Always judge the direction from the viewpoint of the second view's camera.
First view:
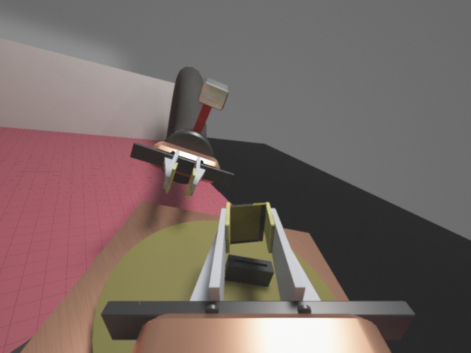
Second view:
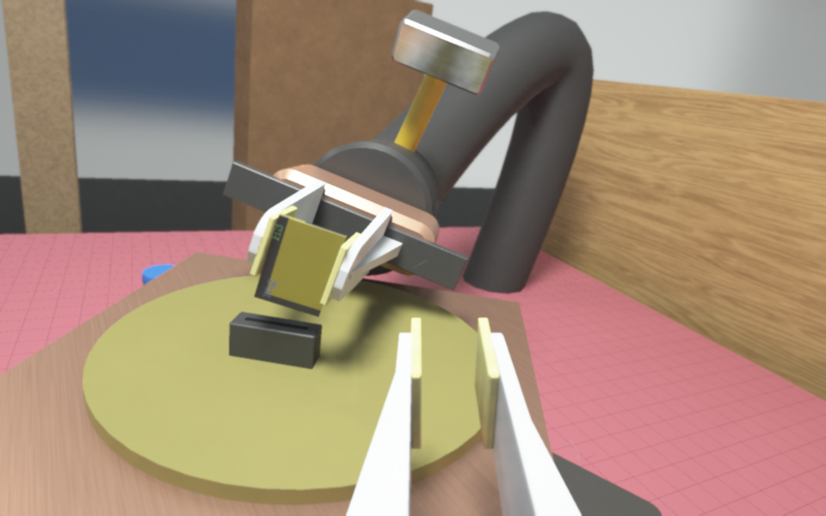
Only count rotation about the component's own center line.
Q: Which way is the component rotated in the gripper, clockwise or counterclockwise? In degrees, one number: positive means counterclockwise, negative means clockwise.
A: 9
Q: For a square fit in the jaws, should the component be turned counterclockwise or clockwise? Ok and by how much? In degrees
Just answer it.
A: clockwise, 9°
